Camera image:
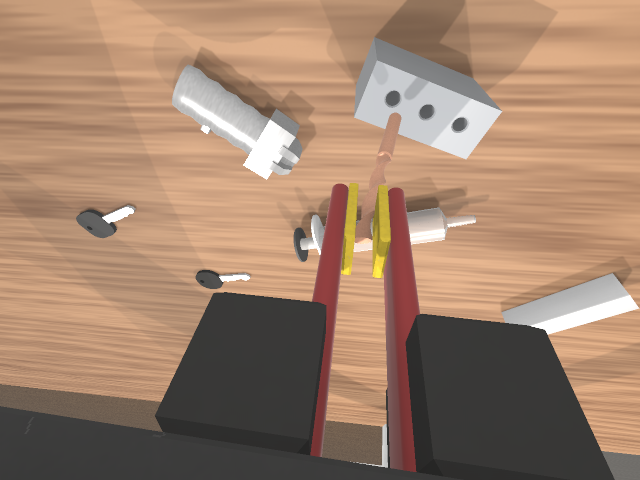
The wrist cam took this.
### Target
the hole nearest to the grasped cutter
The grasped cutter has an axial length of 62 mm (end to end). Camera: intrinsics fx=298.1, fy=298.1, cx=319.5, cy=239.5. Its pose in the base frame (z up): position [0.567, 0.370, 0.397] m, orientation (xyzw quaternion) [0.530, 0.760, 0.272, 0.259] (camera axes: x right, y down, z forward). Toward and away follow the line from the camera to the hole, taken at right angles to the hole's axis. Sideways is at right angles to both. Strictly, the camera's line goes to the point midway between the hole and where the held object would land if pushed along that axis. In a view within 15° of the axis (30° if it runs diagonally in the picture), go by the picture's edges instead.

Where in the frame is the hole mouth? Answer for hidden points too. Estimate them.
[393, 98]

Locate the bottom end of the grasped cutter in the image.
[395, 118]

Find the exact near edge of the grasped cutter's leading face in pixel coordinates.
[394, 113]

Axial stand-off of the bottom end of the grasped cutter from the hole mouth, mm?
8.8 mm

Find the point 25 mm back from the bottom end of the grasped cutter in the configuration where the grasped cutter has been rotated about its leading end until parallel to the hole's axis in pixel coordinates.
[401, 152]

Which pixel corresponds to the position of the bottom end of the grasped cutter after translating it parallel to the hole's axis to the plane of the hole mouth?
[393, 109]

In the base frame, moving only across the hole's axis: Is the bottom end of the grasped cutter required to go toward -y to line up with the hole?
Yes

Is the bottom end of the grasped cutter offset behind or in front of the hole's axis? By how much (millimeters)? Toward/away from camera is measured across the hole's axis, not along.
3.6 mm behind

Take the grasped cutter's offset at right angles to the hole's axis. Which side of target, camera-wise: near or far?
Far.

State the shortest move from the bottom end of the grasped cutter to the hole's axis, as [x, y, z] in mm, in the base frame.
[-3.2, -1.7, 0.0]

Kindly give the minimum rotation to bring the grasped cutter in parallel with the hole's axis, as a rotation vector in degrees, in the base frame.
[-9, -5, 0]

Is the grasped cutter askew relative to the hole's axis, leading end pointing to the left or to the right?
Right

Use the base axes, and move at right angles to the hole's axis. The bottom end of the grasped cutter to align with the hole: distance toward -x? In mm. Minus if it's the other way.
+3.2
